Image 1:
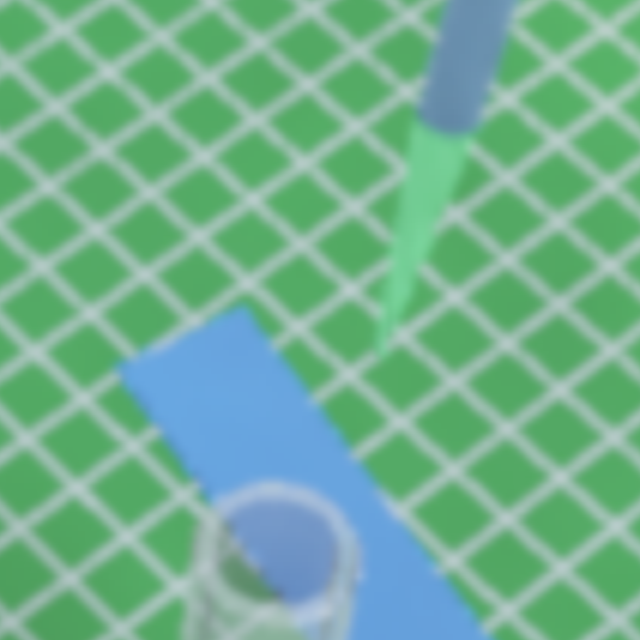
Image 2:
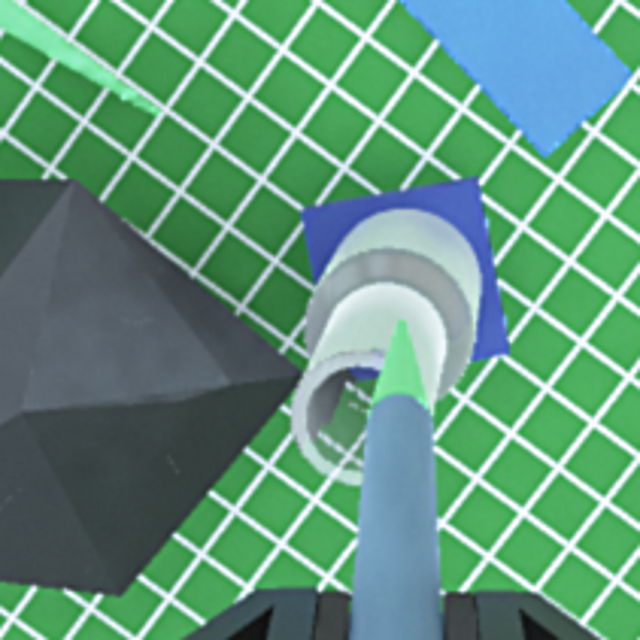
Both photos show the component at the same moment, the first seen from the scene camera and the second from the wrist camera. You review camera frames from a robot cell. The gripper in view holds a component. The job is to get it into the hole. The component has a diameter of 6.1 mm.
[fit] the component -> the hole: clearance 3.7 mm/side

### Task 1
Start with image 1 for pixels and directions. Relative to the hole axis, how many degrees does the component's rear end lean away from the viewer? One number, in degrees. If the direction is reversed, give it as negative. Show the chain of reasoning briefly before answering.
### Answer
Tip at (378, 351)
50 mm back along its center line: (468, 49)
If it were straight, that would be at (432, 40)
The difference has a component of 2.9 px toward the viewer
At about 8.37 px/mm, that's 2.9 / 8.37 = 0.3 mm
Its rear end leans asin(0.3 / 50) = 0° that way
Answer: 0
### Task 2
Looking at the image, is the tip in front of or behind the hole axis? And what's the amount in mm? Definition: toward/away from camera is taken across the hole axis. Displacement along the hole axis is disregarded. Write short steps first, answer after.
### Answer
Image 1: tip at (378, 351), hole at (277, 551)
Image 2: tip at (401, 324), hole at (359, 419)
Let g be the gap along the axis, d the offset away from image 1's camera, and s the offset to the right in image 1
s ≈ 7.1 mm
In image 1 it looks 21.8 mm out along the axis: 0.53 g + 0.85 d - 0.01 s = 21.8
In image 2 it looks -11.6 mm out along the axis: 0.29 g - 0.89 d - 0.34 s = -11.6
Solving: g = 16.2 mm, d = 15.6 mm
Answer: Behind, 15.6 mm
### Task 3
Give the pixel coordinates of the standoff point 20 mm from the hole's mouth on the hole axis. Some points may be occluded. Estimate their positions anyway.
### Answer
(292, 445)
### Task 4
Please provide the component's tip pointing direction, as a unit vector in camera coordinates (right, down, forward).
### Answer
[-0.07, 0.55, 0.83]
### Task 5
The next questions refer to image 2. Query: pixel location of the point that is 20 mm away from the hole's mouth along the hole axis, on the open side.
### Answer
(343, 468)
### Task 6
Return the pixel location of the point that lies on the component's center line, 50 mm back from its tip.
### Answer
(399, 456)
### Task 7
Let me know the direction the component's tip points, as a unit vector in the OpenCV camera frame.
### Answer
[-0.02, -0.14, 0.99]
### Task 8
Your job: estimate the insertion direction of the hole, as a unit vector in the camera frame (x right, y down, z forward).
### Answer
[0.05, -0.14, 0.99]
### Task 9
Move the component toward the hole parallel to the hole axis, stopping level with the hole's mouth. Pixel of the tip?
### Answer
(410, 294)
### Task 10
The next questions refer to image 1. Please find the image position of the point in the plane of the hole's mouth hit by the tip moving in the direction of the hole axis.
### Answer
(363, 440)
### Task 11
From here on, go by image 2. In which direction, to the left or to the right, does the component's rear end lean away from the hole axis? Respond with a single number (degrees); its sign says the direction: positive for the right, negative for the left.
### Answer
4
